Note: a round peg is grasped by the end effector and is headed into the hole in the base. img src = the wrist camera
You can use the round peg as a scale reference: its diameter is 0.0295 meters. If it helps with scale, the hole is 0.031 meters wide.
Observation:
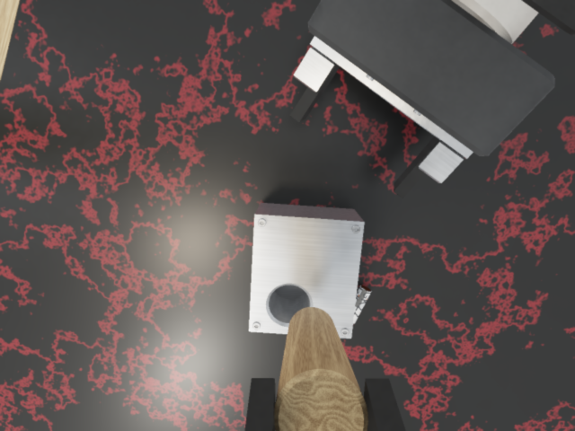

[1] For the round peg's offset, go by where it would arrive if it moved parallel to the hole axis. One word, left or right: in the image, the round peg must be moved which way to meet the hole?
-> left

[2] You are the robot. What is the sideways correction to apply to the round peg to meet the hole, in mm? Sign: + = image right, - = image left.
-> -15 mm

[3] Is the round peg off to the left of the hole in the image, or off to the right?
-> It's off to the right.

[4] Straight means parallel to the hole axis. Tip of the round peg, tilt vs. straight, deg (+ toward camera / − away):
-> -17°

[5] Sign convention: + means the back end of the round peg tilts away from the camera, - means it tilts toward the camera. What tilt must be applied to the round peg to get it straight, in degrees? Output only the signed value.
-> +17

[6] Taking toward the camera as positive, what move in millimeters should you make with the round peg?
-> -2 mm

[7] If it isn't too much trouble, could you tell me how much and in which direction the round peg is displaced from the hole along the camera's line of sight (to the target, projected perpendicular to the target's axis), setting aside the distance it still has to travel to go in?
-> 2 mm toward the camera

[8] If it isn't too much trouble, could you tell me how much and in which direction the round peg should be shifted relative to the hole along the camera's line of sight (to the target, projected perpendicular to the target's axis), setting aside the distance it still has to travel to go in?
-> 2 mm away from the camera
